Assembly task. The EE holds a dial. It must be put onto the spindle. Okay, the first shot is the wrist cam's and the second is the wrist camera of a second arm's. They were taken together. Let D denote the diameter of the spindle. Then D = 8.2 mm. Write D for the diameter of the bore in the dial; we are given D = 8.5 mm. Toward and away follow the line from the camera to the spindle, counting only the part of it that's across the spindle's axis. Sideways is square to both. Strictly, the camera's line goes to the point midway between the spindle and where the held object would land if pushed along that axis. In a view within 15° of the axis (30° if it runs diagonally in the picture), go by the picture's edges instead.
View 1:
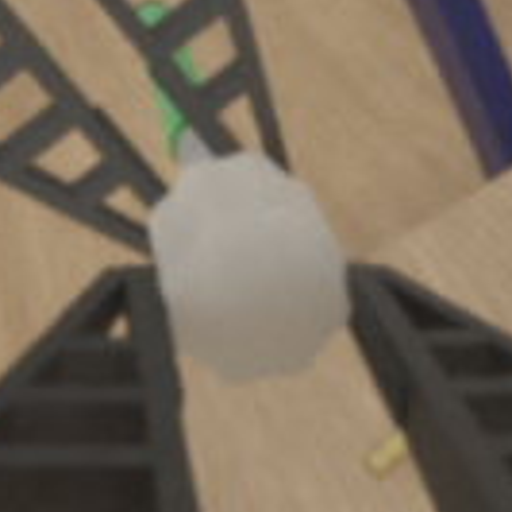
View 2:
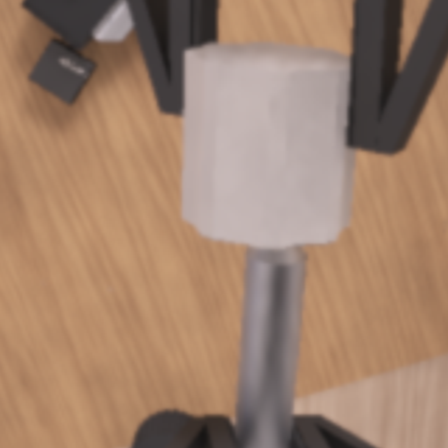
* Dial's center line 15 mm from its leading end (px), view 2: (272, 94)
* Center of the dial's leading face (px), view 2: (265, 220)
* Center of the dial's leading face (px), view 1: (233, 232)
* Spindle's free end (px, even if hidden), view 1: (253, 294)
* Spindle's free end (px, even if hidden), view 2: (277, 241)
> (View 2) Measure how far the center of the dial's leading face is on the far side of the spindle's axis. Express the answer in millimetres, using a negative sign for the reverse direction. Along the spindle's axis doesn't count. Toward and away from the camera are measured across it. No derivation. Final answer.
-10.8
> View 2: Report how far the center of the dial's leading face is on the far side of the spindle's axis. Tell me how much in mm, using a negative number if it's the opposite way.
-10.8
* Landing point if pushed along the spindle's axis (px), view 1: (226, 214)
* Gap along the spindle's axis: 6.3 mm
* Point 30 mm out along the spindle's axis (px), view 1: (293, 408)
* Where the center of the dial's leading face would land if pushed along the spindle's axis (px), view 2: (262, 271)
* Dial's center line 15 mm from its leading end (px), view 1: (251, 282)
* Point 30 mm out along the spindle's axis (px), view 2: (289, 9)
